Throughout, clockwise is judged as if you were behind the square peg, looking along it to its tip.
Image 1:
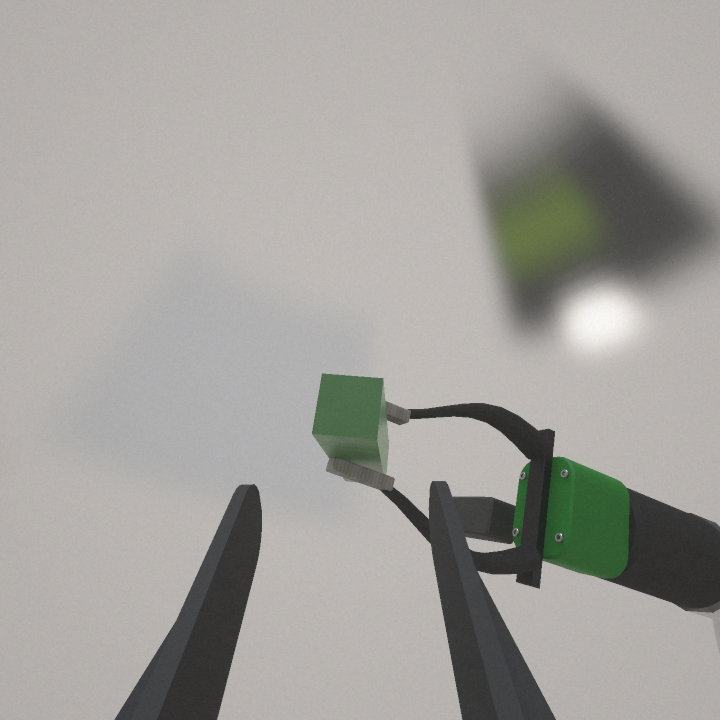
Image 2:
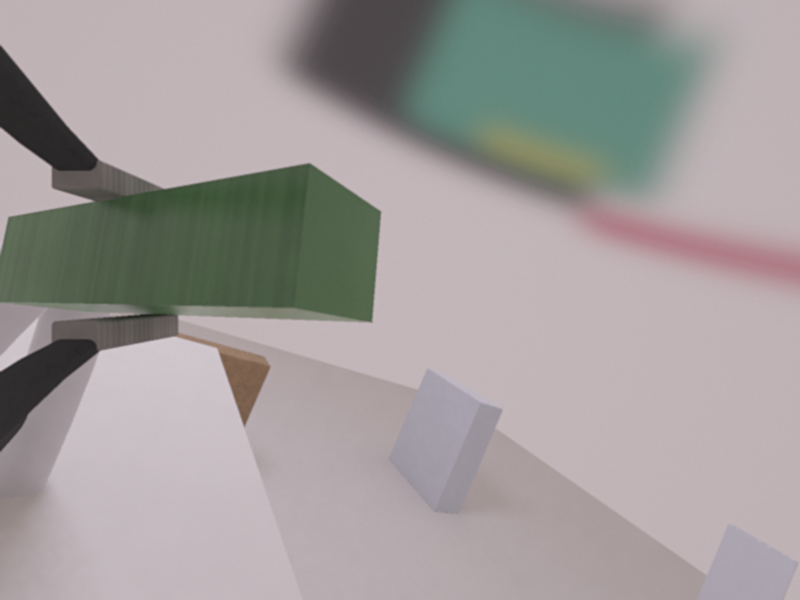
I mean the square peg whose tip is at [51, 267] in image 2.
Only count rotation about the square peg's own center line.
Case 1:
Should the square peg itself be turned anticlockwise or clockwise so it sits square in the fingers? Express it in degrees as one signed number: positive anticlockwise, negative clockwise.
9

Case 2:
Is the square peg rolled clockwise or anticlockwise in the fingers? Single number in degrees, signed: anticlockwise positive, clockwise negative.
-9
